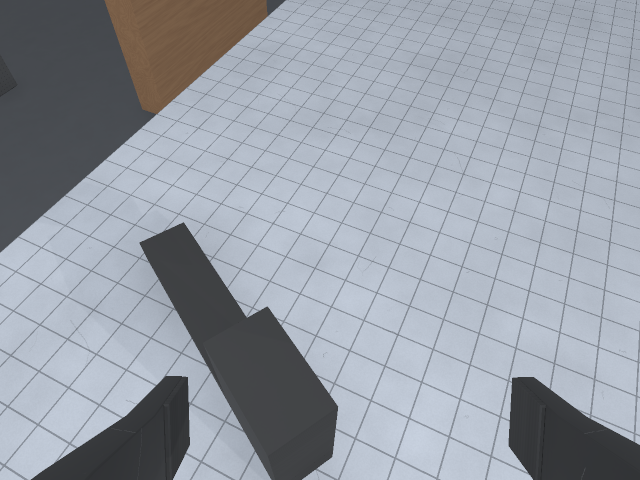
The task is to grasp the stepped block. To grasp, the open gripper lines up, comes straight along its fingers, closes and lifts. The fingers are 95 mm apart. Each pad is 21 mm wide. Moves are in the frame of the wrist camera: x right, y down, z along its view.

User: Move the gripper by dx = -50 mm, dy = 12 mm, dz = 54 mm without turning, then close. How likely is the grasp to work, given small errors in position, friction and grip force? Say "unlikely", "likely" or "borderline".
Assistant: borderline
